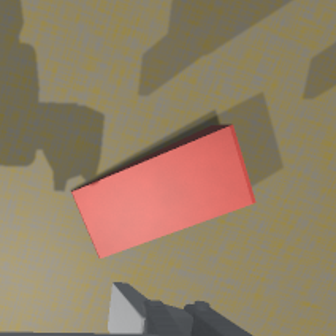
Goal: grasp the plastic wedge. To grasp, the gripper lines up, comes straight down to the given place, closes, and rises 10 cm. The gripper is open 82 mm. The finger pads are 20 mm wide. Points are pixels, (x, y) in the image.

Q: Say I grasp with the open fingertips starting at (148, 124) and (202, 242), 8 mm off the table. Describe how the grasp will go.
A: It's held firmly, and lifts cleanly.
